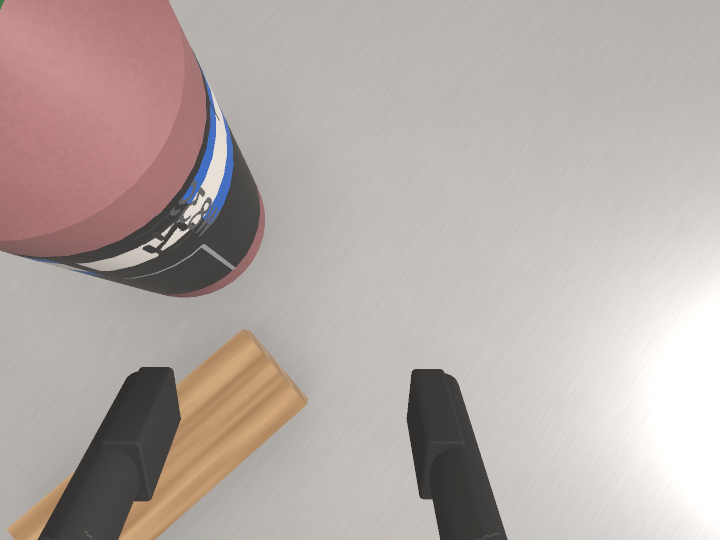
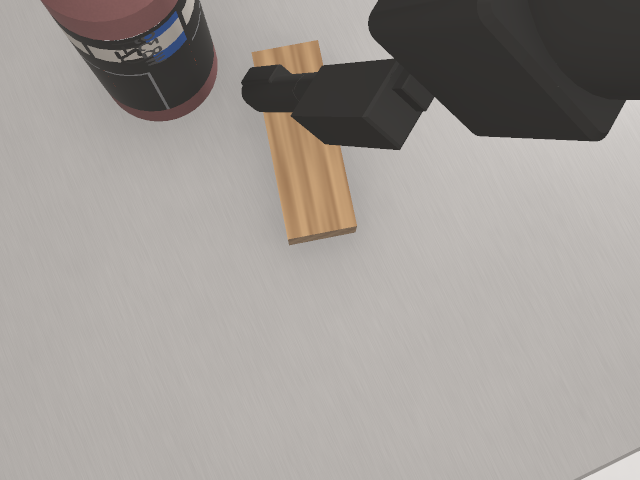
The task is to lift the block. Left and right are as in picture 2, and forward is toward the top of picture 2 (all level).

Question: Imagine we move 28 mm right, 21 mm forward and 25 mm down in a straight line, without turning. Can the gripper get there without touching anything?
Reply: No.
